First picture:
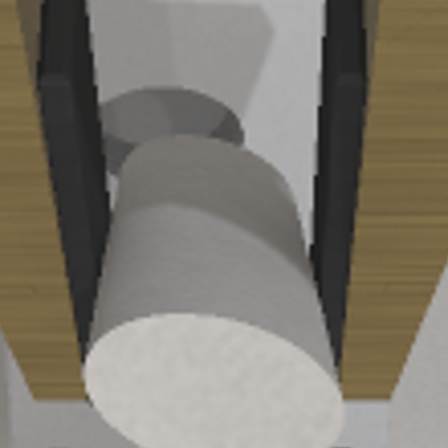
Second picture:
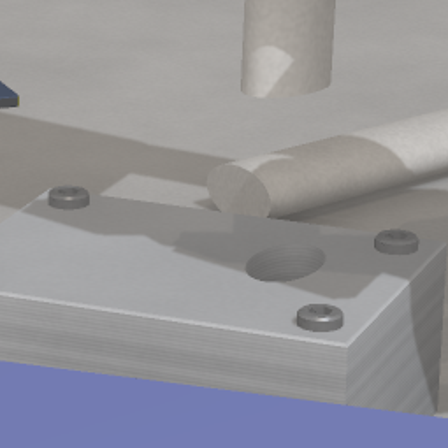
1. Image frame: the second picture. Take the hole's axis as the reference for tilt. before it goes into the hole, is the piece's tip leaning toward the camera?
yes

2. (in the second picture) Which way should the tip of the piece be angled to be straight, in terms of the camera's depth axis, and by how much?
Away from the camera, 3°

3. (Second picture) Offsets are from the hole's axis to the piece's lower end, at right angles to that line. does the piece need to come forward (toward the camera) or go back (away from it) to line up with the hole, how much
back, 2.8 mm

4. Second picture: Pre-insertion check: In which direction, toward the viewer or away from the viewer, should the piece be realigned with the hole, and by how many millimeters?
Away from the viewer, 2.8 mm

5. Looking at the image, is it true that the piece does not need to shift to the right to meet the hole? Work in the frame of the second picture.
No

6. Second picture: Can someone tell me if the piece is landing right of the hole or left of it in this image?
It's landing left of it.

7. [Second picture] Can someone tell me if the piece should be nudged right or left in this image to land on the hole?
It should be nudged right.
